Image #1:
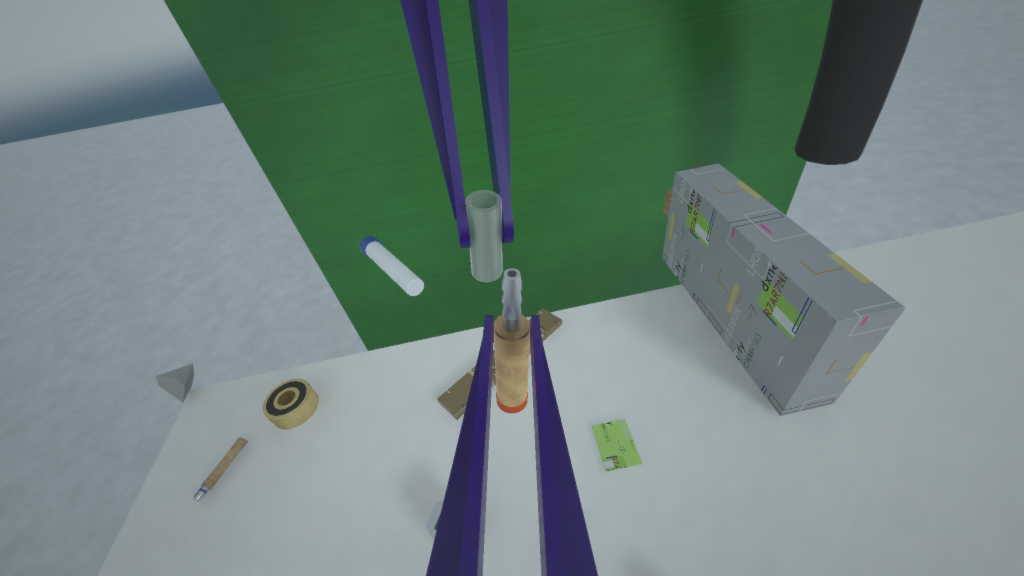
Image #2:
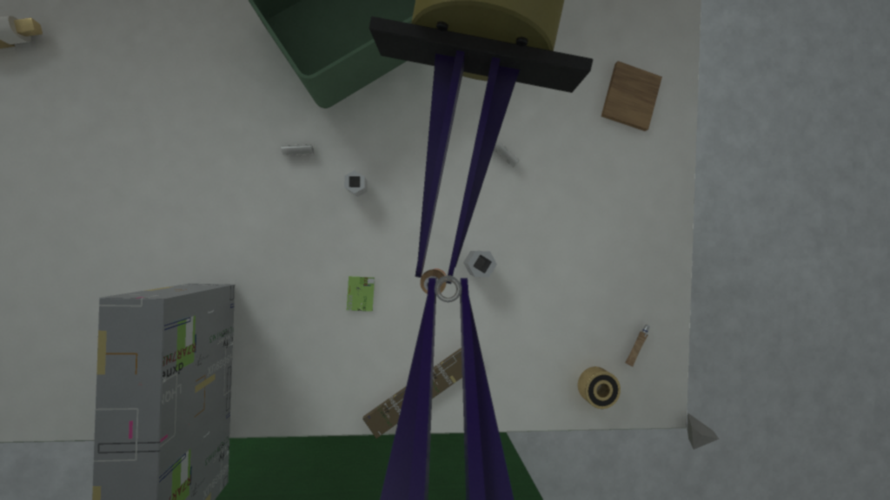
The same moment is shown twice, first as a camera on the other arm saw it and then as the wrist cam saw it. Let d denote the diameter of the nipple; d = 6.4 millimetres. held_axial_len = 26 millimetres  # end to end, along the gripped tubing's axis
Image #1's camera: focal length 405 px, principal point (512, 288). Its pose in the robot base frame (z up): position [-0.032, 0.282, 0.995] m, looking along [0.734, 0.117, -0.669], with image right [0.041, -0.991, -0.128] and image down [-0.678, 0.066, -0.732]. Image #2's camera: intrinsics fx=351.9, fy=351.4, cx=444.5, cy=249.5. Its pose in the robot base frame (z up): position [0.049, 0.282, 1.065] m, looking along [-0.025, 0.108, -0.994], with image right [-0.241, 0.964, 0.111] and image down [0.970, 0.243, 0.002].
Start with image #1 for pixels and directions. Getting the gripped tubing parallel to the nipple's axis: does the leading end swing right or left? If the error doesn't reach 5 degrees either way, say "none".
none

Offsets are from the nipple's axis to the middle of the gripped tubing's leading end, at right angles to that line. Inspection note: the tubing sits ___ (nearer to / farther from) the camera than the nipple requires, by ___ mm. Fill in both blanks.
Farther from, 0.7 mm

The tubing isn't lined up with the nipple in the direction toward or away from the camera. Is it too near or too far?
Too far

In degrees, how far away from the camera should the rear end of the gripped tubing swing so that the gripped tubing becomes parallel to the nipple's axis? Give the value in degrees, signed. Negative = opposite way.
3.9

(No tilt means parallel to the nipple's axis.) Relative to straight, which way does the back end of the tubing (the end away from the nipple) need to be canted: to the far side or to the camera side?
Far side

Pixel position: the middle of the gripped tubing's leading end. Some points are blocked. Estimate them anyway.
(487, 271)

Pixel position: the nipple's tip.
(512, 273)

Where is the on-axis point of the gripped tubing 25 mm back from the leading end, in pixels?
(483, 203)

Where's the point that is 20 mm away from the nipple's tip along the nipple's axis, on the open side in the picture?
(512, 218)

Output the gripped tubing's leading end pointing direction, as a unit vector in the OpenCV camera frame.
[-0.01, 0.67, 0.74]

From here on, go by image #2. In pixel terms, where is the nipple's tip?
(430, 284)

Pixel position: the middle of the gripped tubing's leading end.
(448, 289)

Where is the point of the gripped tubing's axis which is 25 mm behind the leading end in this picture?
(448, 288)

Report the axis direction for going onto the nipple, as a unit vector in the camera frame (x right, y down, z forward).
[0.01, 0.05, 1.00]

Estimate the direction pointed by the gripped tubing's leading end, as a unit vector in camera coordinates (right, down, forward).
[0.01, 0.12, 0.99]

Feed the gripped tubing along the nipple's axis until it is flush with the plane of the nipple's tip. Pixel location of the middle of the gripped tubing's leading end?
(448, 289)

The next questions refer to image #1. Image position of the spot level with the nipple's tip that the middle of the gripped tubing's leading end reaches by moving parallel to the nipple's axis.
(487, 272)
